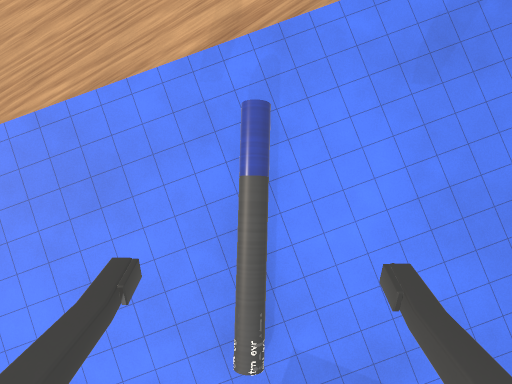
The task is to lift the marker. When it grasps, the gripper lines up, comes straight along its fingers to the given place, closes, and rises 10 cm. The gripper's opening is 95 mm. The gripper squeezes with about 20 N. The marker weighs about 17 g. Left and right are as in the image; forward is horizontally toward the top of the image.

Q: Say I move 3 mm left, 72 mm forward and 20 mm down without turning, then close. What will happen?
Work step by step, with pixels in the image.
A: Open fingertips: [152, 105] and [354, 108]
Their height above the table: 33 mm
Way in: clear.
Between the pads: nothing. They close 17 mm short of it.
Answer: The fingers miss it, and close on air.

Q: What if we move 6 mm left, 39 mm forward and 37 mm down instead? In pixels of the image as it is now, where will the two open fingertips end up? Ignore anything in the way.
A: [157, 179] and [341, 182]

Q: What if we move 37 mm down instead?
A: [167, 255] and [354, 259]

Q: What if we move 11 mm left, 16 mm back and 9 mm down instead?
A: [122, 302] and [347, 307]

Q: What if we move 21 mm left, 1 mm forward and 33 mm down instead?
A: [122, 254] and [313, 258]

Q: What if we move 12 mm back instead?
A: [140, 299] and [381, 304]

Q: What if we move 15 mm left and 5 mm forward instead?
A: [102, 253] and [341, 258]
